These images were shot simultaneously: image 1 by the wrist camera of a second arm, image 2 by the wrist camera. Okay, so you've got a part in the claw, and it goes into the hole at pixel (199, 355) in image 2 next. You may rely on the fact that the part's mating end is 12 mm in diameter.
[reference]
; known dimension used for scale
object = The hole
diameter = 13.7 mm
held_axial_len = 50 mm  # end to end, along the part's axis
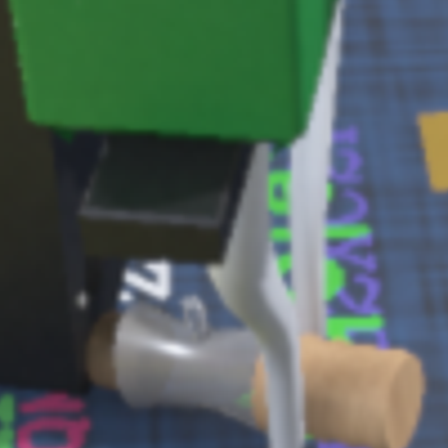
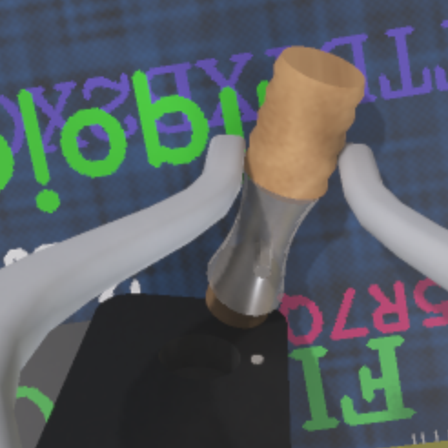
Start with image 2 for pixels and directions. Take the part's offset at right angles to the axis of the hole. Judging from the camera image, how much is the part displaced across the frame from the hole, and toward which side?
5.8 mm toward the right
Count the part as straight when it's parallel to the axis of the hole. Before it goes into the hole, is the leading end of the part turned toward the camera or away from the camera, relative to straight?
away
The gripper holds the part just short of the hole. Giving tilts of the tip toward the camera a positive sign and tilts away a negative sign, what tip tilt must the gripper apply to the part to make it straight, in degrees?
+11°
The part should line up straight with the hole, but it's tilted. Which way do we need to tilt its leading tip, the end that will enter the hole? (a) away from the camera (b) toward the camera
b
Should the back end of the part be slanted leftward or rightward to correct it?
It should be slanted leftward.
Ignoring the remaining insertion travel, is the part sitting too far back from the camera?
Yes.
